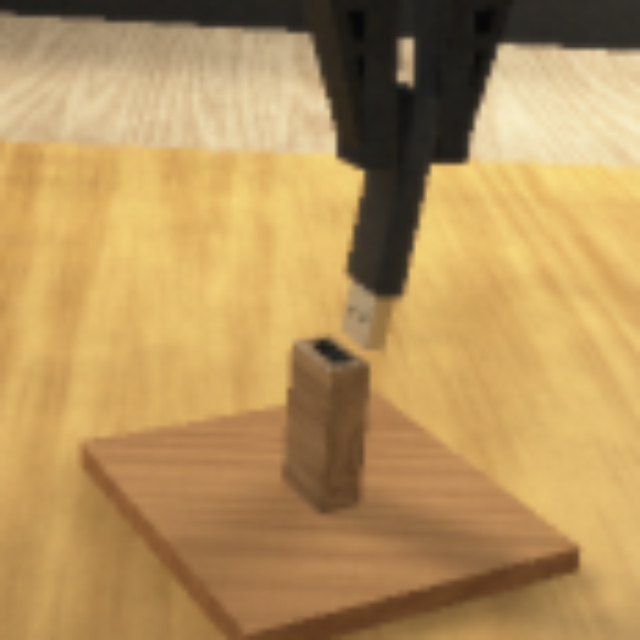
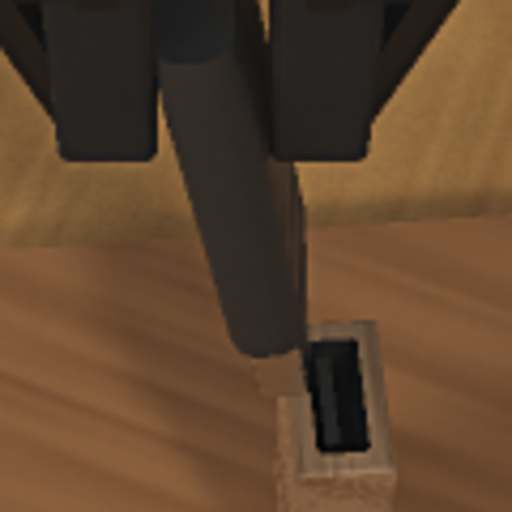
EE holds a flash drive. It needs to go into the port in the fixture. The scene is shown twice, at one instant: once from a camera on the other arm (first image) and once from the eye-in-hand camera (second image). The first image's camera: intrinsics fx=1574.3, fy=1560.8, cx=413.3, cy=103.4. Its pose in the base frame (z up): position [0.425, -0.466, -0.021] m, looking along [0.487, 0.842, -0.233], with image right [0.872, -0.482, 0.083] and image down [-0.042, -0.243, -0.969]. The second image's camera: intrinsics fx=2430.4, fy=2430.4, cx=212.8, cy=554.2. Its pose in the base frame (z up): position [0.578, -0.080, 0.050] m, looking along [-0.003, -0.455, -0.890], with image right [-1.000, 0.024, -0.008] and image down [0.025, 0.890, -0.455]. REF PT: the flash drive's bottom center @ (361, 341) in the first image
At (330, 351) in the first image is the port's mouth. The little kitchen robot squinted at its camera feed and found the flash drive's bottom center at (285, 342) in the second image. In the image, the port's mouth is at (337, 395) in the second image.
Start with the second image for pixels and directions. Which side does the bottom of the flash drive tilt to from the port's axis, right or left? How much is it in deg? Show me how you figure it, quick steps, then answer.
Bottom at (285, 342)
30 mm back along its center line: (239, 160)
If it were straight, that would be at (292, 149)
The difference has a component of 52.4 px left
At about 12.06 px/mm, that's 52.4 / 12.06 = 4.3 mm
Its back end leans asin(4.3 / 30) = 8° that way, so its bottom points right
So: 8° right
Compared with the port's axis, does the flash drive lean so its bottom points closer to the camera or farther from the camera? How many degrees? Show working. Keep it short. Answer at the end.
If it were straight, the flash drive would be seen about 32° from end-on
It's seen about 31° from end-on
Its back end leans 32 - 31 = 1° closer to the camera, so its bottom points farther from the camera
So: 1° farther
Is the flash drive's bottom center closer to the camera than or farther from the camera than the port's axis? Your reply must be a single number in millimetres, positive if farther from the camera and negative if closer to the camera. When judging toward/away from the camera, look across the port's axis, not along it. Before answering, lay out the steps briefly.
The second image: bottom at (285, 342), port at (337, 395)
The first image: bottom at (361, 341), port at (330, 351)
Let g be the gap along the axis, d the offset away from the second image's camera, and s the offset to the right in the second image
s ≈ -5.1 mm
In the second image it looks 4.7 mm out along the axis: 0.51 g + 0.86 d + 0.02 s = 4.7
In the first image it looks 2.5 mm out along the axis: 0.92 g - 0.36 d - 0.15 s = 2.5
Solving: g = 3.3 mm, d = 3.6 mm
So: 3.6
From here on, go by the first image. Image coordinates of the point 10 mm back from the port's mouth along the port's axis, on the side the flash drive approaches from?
(334, 306)
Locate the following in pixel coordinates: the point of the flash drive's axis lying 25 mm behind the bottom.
(385, 224)
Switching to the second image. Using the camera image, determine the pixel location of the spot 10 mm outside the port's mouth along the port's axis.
(341, 339)
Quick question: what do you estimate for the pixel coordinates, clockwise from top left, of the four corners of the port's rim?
(304, 341), (356, 337), (371, 451), (317, 455)
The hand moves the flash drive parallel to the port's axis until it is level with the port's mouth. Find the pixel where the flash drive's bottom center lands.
(285, 360)
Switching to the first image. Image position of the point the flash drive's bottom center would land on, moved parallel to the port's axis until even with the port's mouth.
(360, 356)
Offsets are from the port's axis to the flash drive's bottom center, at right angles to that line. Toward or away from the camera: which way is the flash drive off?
Toward the camera
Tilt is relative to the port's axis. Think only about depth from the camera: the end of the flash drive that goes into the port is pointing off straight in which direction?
Toward the camera
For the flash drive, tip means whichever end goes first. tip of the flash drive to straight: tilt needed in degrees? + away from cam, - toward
+5°
